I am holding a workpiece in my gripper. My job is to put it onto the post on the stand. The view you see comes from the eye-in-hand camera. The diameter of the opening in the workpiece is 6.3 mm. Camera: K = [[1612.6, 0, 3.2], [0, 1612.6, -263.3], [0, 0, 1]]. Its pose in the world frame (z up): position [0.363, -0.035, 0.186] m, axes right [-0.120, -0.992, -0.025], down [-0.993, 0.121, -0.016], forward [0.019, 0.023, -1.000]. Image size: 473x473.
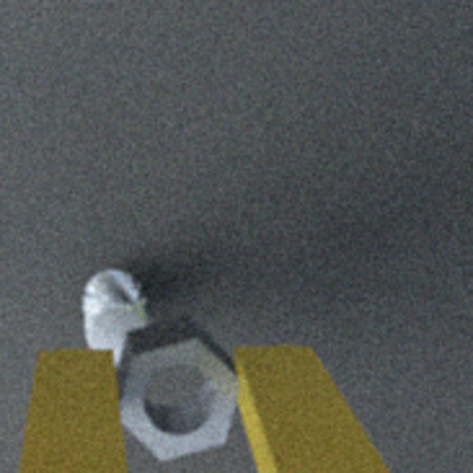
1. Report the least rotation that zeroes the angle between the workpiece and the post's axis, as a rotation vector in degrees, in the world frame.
[-4, 5, 0]

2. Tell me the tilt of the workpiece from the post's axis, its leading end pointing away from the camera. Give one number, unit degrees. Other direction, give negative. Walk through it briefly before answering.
If it were straight, the workpiece would be seen about 21° from end-on
It's seen about 27° from end-on
Its rear end leans 27 - 21 = 6° further from the camera, so its leading end points nearer to the camera
Final answer: -6

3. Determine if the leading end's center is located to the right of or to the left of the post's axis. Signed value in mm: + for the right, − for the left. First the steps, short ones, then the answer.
Leading end at (170, 372), post at (118, 335)
Gap along the axis ≈ 6.3 mm
Pushed straight on, it lands at (165, 346)
Its miss has a component of 44.3 px to the right
Scale that way ≈ 10.84 px/mm
Offset = 44.3 / 10.84 = 4.1 mm
Final answer: +4.1

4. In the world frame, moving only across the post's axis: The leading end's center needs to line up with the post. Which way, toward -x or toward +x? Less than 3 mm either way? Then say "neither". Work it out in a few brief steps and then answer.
Move to the right ≈ -4.1 mm, along [0.05, -1.00, 0.00]
Move further from the camera ≈ -1.6 mm, along [-1.00, -0.05, 0.00]
x: -4.1 × 0.05 + -1.6 × -1.0 = 1.4 mm
Final answer: neither

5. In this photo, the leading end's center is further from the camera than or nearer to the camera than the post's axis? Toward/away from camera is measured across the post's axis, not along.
further

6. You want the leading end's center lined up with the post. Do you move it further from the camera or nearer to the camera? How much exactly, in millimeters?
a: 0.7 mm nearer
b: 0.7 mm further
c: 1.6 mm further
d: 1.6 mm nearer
d

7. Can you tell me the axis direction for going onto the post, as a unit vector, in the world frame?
[0.00, 0.00, -1.00]
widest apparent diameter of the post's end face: 63 px
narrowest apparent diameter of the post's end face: 62 px
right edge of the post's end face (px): (149, 330)
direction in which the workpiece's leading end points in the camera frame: [-0.05, -0.07, 1.00]
